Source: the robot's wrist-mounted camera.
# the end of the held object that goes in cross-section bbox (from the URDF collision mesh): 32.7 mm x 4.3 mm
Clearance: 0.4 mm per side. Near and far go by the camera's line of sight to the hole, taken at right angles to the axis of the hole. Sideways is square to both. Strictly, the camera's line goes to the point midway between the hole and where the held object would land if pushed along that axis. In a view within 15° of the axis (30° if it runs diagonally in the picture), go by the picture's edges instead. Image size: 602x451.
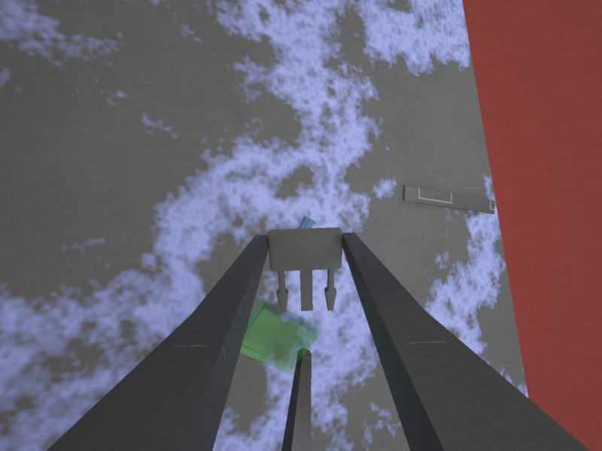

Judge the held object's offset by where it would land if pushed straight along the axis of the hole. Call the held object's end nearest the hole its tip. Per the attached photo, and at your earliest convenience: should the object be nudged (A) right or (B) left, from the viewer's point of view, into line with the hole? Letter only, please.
B
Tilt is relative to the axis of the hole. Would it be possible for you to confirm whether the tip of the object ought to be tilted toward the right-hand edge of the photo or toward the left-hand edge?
It ought to be tilted toward the left-hand edge.
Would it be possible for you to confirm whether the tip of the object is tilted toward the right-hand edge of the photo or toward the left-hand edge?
It is tilted toward the right-hand edge.
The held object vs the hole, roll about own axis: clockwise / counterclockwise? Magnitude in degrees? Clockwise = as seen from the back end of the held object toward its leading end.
Counterclockwise, 1.7°
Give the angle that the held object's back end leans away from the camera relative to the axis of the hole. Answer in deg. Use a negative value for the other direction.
-16.0
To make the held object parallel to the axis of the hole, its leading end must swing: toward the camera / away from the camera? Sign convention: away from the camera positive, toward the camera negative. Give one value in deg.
-16.0
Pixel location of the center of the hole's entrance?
(290, 317)
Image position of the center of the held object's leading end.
(306, 308)
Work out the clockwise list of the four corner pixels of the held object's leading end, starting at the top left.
(281, 307), (332, 305), (333, 310), (280, 312)
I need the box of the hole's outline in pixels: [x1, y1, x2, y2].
[263, 301, 315, 332]
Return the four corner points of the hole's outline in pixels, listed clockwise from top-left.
(265, 301), (314, 326), (315, 332), (263, 307)
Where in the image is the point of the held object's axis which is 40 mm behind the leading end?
(305, 244)
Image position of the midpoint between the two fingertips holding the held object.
(305, 238)
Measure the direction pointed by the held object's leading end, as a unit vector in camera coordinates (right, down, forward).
[0.03, 0.93, 0.36]
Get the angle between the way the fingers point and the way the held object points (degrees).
90.0°
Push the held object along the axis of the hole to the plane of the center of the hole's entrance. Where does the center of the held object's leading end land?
(297, 321)
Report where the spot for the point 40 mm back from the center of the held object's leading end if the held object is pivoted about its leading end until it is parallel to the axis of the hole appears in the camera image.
(348, 254)
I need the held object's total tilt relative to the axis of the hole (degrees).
33.2°
